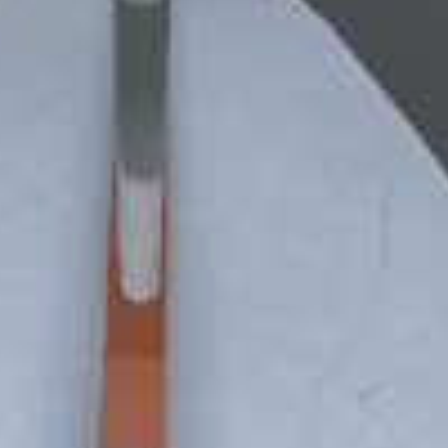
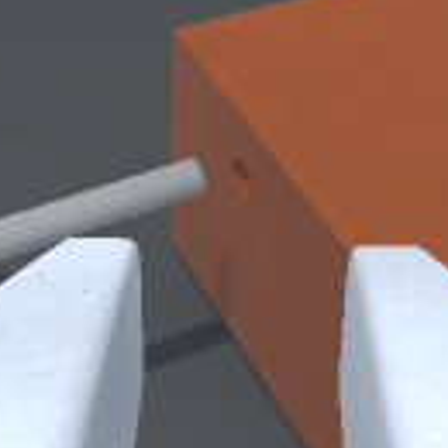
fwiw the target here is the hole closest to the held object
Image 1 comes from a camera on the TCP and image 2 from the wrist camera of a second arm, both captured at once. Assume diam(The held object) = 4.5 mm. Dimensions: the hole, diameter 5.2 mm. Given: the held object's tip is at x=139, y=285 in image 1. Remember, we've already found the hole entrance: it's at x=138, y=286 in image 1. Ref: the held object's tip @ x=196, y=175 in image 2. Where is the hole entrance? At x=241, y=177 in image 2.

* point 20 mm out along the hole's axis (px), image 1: x=139, y=215
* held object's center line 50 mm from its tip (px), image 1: x=141, y=47
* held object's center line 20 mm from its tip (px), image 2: x=44, y=224
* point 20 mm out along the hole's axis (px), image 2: x=94, y=224
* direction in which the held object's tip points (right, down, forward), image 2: [0.87, -0.30, 0.39]
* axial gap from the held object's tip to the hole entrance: 6.3 mm
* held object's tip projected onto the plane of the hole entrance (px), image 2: x=241, y=161
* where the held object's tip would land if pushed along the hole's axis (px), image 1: x=139, y=304
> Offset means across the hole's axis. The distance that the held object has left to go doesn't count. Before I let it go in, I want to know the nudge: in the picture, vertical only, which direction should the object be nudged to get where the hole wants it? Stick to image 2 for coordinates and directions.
Down
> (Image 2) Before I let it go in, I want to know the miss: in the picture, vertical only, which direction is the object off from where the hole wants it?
Up
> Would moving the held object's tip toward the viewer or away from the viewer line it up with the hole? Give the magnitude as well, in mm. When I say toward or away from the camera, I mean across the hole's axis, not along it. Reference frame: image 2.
away, 1.7 mm
